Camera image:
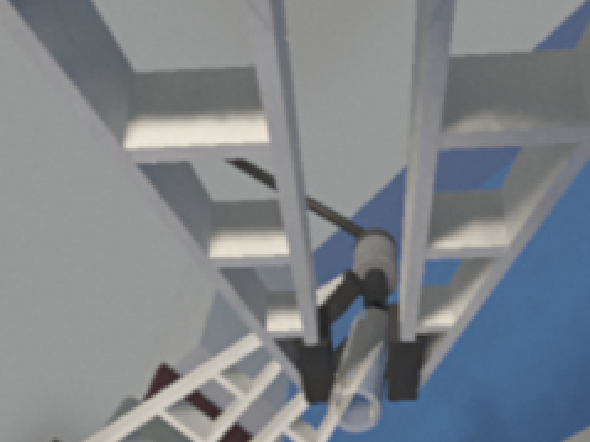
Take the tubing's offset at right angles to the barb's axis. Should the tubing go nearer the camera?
No
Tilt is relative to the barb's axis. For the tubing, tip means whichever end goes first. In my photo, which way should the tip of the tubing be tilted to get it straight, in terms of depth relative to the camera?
Away from the camera
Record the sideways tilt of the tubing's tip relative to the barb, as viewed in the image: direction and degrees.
Right, 5.2°
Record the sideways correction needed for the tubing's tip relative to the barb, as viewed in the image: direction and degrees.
Left, 5.2°
